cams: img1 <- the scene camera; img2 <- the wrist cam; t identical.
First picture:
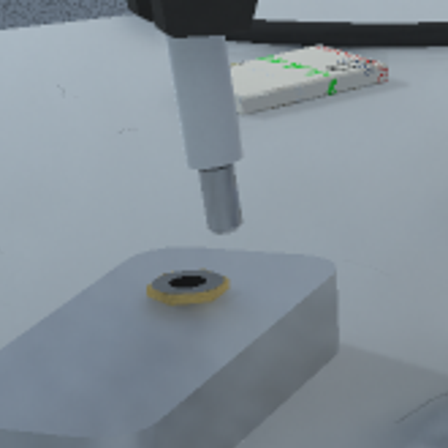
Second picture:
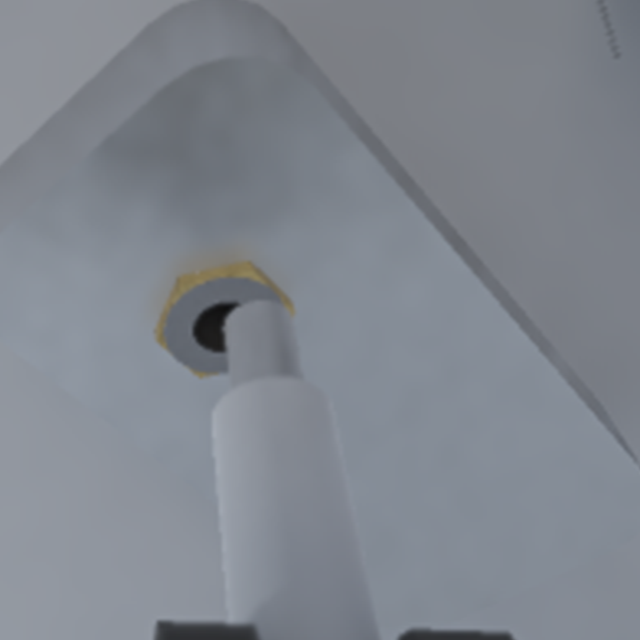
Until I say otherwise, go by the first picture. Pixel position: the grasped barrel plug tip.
[226, 230]

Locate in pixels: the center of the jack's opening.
[187, 282]

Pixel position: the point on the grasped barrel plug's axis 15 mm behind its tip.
[210, 134]

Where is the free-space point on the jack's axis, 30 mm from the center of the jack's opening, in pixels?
[175, 90]

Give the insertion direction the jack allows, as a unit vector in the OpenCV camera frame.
[0.09, 0.90, 0.43]

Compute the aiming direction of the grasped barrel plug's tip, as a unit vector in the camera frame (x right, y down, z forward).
[0.19, 0.90, 0.39]

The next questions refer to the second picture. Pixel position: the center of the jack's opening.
[224, 327]

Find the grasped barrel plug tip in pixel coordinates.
[257, 319]

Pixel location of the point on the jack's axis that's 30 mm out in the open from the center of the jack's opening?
[287, 592]

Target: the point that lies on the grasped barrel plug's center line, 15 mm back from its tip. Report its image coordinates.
[277, 459]

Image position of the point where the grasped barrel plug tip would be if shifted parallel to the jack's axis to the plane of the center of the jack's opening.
[243, 268]

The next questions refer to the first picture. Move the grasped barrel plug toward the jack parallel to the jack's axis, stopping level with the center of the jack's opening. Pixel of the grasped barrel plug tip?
[228, 276]

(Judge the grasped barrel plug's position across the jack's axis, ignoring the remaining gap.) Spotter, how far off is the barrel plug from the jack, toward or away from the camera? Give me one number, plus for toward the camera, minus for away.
-1.4 mm

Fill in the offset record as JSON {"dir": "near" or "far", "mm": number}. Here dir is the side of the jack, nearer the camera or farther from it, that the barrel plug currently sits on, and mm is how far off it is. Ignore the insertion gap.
{"dir": "far", "mm": 1.4}

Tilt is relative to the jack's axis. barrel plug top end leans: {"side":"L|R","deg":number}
{"side":"L","deg":6}

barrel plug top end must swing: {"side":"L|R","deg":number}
{"side":"R","deg":6}

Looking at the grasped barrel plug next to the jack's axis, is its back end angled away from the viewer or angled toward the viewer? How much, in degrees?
1° away

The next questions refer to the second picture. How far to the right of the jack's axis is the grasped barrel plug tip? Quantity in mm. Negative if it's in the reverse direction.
2.8

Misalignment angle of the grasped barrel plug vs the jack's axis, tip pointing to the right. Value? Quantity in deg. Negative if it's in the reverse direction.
5
